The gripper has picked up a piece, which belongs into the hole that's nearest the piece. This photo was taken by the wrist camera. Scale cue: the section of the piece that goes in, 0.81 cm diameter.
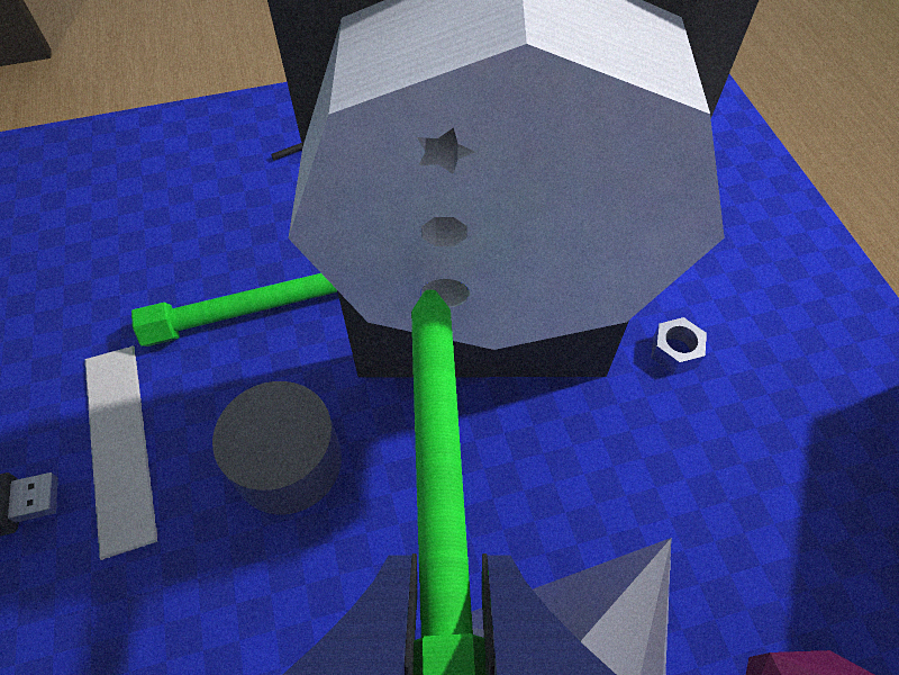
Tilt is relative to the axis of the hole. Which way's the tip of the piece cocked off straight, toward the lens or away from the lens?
Away

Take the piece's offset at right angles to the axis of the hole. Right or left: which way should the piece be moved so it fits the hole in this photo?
right

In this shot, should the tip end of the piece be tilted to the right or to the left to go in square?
It should be tilted to the right.

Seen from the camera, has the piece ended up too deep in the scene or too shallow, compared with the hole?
Too shallow

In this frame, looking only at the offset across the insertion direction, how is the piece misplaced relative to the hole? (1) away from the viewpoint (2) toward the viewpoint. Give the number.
2
